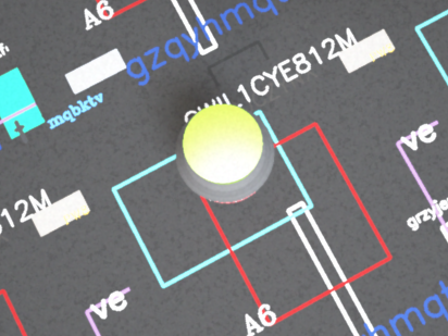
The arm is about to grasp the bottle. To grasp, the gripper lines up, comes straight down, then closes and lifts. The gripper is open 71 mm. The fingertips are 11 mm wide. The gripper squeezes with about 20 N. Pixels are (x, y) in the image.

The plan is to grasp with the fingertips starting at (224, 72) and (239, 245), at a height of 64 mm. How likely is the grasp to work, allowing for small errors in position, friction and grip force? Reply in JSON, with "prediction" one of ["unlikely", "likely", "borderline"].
{"prediction": "likely"}
